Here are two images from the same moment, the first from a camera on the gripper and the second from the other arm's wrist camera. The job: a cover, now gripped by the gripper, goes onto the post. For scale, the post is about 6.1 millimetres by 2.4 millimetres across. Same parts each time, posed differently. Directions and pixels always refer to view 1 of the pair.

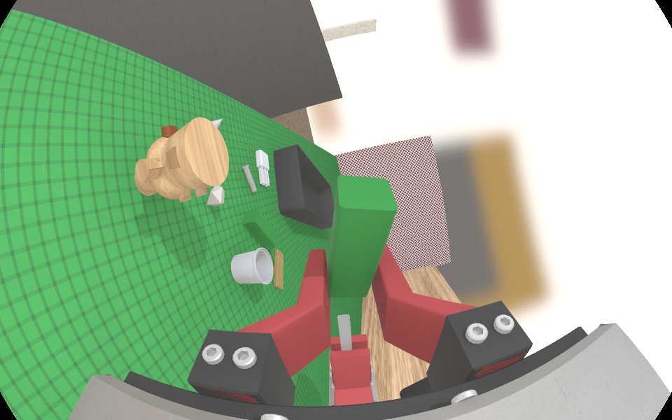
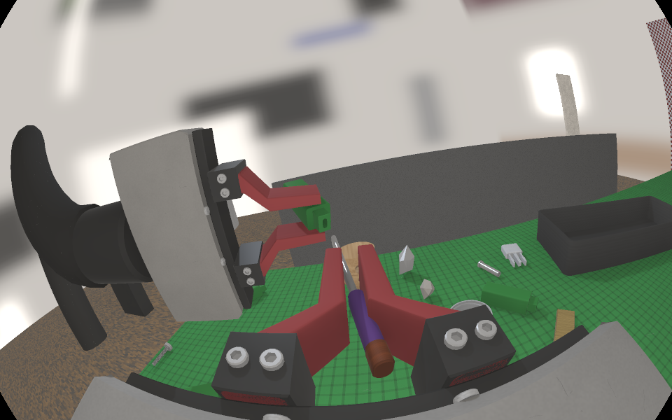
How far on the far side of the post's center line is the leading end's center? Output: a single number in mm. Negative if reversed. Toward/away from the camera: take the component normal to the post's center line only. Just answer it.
-2

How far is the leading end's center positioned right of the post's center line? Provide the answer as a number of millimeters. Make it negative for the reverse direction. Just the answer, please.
2

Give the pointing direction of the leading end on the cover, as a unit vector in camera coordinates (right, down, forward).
[-0.09, 0.77, 0.63]

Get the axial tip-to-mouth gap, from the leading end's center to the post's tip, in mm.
19 mm

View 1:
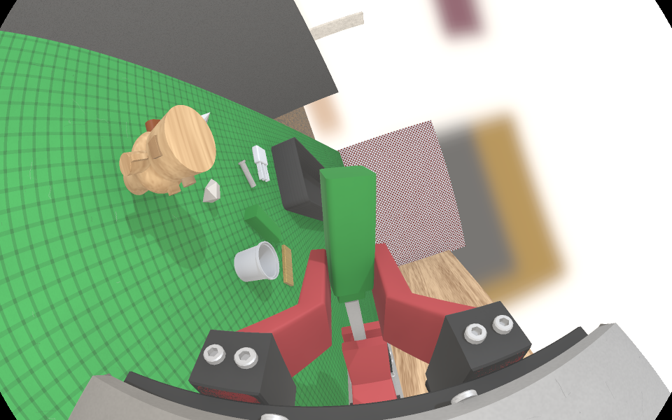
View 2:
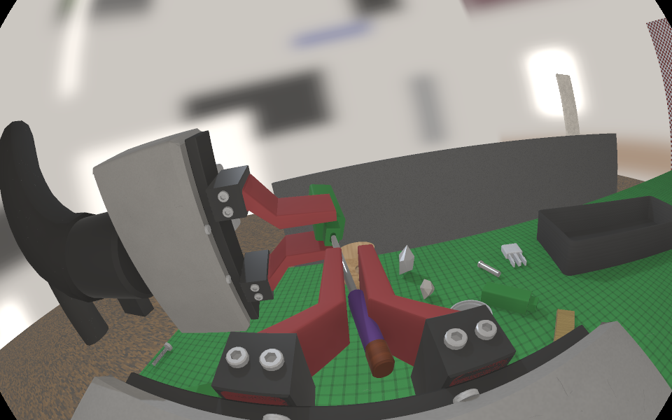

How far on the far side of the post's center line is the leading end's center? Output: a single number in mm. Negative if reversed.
0

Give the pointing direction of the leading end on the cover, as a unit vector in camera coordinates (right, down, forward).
[0.05, 0.93, 0.37]

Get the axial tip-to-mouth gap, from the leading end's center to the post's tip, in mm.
3 mm

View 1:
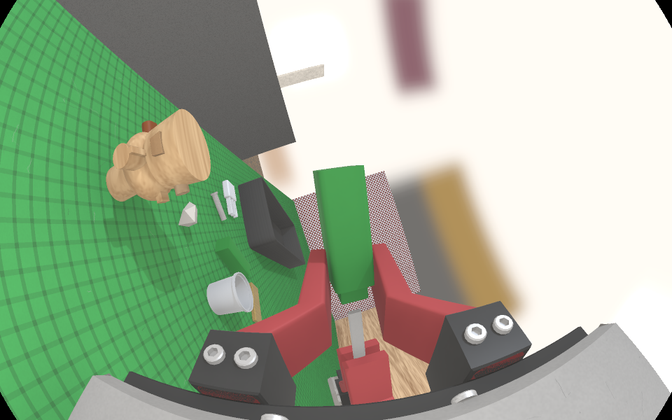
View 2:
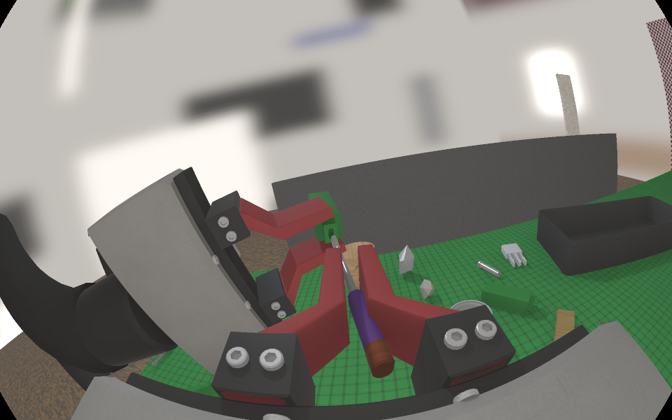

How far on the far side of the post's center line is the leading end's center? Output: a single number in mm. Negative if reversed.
0

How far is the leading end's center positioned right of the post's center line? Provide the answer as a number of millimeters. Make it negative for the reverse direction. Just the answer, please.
0

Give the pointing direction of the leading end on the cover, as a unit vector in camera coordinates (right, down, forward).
[0.13, 0.97, 0.20]

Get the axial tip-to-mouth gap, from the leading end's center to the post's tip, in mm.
8 mm

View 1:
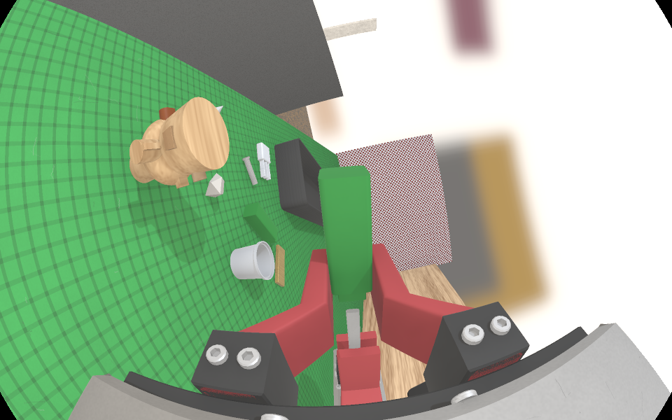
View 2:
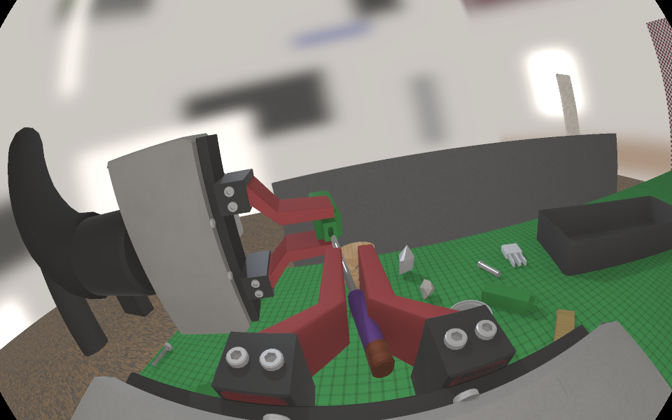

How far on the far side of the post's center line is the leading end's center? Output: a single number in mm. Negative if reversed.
0

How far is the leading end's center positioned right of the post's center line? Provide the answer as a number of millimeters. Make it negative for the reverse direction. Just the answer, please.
0

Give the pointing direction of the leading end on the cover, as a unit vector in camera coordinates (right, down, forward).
[0.08, 0.92, 0.37]

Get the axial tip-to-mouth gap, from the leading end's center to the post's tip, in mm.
10 mm
